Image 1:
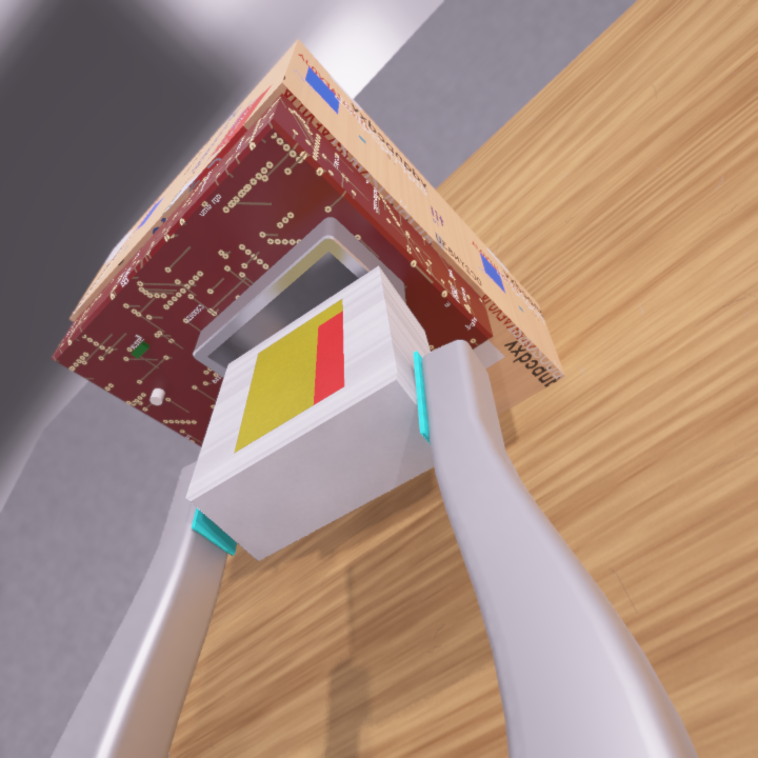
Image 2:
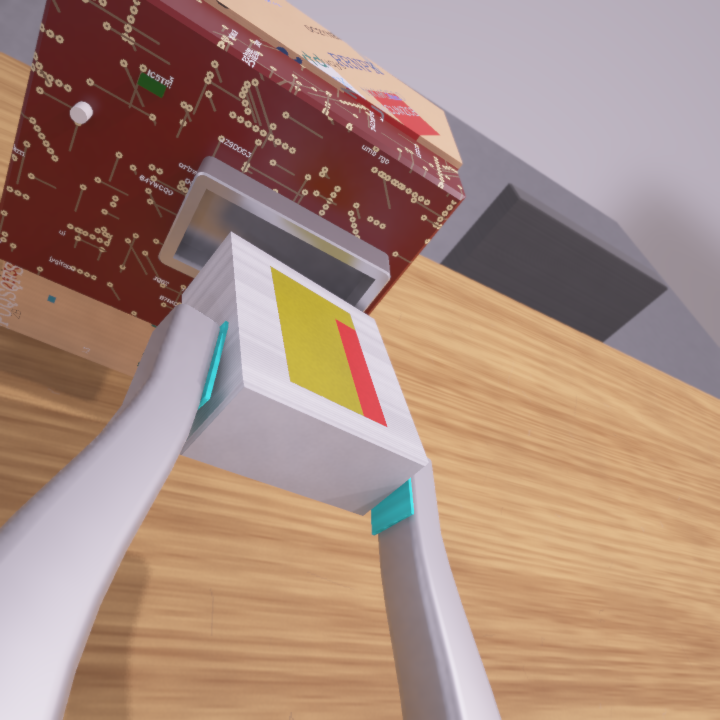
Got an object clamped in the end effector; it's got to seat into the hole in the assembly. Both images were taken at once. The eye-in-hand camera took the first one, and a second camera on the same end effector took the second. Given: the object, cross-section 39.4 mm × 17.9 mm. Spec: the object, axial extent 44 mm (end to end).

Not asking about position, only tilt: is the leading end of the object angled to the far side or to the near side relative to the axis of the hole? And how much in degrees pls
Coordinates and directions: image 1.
far side, 11 degrees
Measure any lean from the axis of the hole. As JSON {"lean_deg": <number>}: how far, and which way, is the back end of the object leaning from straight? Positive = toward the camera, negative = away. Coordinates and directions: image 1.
{"lean_deg": 11}
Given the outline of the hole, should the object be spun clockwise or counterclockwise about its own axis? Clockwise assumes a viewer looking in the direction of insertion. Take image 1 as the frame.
counterclockwise
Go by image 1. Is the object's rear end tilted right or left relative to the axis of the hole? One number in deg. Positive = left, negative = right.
-1
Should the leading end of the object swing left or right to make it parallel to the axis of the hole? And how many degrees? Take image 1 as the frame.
right, 1 degree
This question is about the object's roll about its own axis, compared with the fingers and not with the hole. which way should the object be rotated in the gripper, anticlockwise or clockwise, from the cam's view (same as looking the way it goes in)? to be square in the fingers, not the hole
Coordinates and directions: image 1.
clockwise
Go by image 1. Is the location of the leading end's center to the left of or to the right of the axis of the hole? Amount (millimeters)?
right, 6.9 mm
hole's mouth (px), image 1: [295, 332]
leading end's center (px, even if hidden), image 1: [325, 346]
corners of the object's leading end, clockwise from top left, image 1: [233, 363], [377, 268], [420, 328], [280, 414]
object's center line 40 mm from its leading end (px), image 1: [321, 463]
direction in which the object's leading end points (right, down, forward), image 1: [-0.05, -0.51, 0.86]
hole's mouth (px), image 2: [275, 268]
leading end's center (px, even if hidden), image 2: [283, 306]
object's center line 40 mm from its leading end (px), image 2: [309, 444]
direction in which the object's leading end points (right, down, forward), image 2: [-0.20, -0.65, 0.73]
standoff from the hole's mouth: 4.6 mm
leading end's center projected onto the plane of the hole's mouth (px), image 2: [285, 294]
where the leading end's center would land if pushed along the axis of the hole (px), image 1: [326, 333]
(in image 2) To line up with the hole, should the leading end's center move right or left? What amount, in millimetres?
left, 3.0 mm
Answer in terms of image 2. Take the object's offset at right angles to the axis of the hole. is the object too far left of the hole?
no
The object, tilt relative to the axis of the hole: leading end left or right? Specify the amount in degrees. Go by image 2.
left, 11 degrees
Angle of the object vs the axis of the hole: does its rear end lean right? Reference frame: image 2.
yes
